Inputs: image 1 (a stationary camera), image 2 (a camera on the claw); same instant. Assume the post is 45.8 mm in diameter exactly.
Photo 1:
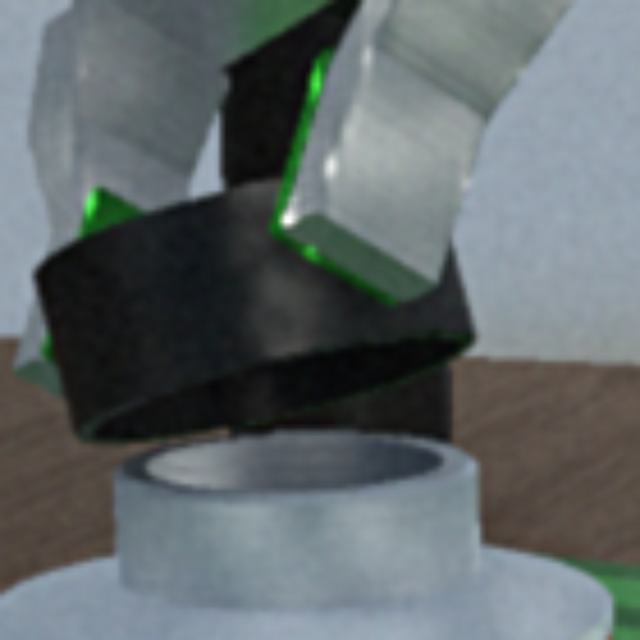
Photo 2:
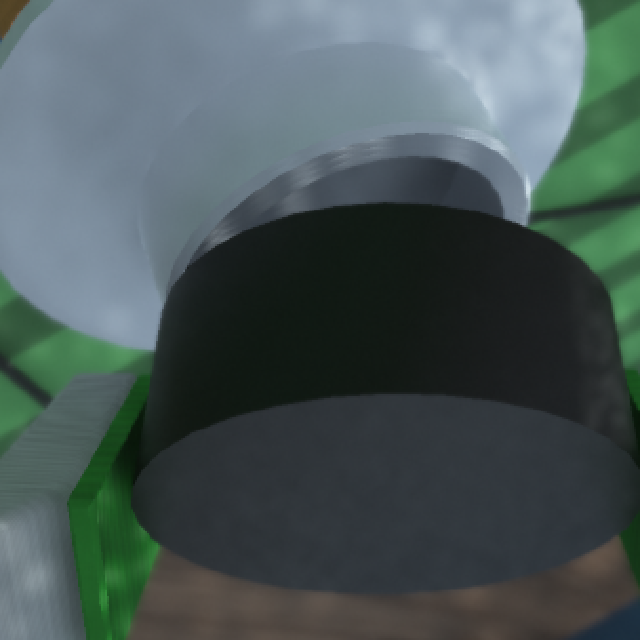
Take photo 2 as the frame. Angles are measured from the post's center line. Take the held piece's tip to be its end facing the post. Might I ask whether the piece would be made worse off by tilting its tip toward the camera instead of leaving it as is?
No
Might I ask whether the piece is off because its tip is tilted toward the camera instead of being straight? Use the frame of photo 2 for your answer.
No
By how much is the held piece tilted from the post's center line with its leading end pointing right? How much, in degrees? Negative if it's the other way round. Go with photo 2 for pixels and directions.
+21
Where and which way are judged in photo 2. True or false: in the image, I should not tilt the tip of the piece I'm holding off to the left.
False
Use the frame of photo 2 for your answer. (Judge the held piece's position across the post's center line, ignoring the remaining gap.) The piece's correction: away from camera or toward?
Toward the camera.
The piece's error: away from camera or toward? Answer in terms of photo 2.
Away from the camera.
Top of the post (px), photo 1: [296, 462]
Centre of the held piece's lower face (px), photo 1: [278, 390]
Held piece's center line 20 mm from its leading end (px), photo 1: [237, 236]
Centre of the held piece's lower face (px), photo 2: [391, 345]
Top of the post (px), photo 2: [361, 272]
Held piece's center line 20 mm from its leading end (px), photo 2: [392, 510]
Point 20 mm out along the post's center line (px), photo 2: [426, 411]
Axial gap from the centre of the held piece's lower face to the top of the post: 9.4 mm
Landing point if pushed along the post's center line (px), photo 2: [362, 283]
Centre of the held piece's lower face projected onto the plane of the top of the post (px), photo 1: [281, 464]
